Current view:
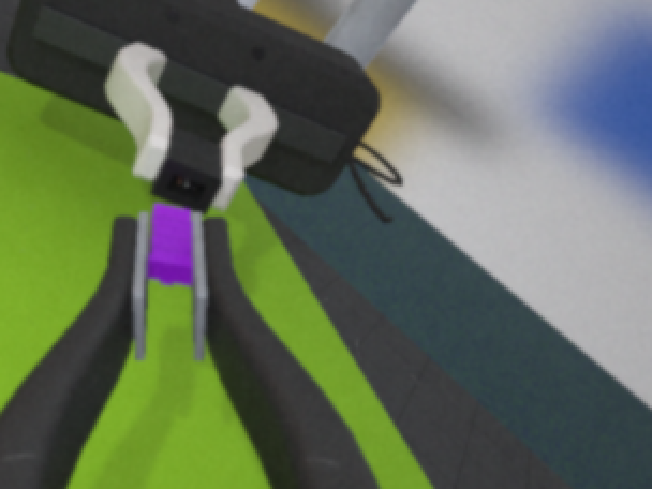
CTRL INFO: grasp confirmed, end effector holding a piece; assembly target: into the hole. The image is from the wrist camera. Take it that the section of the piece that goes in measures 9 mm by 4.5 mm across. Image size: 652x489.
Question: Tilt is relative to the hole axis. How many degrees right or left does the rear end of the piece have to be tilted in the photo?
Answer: 3° left.
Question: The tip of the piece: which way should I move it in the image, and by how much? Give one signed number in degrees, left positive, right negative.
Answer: -3°
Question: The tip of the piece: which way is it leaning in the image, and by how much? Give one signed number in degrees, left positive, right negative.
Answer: 3°
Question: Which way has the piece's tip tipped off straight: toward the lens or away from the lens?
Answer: Toward the lens, by 4°.
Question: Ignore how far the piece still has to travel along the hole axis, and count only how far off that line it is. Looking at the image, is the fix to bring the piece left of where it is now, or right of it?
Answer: The fix is to bring it right.
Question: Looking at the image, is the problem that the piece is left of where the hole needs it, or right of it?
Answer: It's left of it.
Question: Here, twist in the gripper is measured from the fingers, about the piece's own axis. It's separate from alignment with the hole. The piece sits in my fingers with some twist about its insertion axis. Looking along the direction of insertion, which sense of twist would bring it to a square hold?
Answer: Counterclockwise
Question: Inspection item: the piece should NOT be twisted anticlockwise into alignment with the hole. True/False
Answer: True
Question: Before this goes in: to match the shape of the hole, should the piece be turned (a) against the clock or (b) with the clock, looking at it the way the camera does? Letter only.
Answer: b
